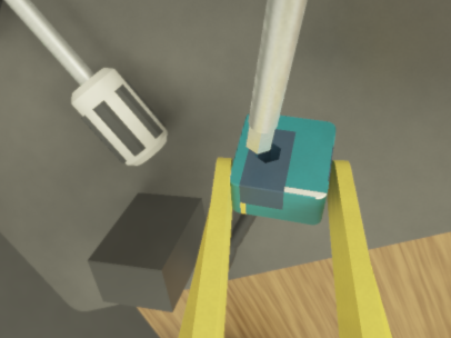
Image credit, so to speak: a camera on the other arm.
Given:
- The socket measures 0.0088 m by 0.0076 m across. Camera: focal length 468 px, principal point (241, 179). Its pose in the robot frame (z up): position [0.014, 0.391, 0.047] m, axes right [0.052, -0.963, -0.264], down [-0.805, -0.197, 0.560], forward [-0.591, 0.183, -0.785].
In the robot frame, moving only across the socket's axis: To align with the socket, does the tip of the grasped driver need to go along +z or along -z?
-z

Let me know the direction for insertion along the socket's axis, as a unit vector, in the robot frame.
[-0.94, 0.00, -0.34]

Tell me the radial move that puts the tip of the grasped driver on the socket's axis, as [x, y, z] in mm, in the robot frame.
[1.7, -1.7, -4.6]

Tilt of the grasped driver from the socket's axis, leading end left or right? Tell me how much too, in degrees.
Left, 7°

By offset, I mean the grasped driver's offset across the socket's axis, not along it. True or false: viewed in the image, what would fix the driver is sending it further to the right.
True

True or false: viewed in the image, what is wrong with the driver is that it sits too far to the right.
False

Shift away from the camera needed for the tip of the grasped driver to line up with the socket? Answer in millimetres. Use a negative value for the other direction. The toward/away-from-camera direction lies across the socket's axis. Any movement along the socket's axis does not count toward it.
4.4

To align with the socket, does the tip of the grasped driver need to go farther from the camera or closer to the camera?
Farther

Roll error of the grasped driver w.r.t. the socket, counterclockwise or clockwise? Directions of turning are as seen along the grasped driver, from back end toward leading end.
Counterclockwise

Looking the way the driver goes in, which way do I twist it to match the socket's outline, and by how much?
Clockwise, 5°

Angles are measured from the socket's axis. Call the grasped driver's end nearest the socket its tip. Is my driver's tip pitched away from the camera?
Yes.

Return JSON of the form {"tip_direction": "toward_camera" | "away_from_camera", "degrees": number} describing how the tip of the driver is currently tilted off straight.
{"tip_direction": "away_from_camera", "degrees": 3}
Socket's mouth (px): (268, 152)
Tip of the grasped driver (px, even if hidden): (258, 143)
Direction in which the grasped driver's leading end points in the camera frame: [-0.08, 0.52, 0.85]
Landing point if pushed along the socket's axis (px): (258, 163)
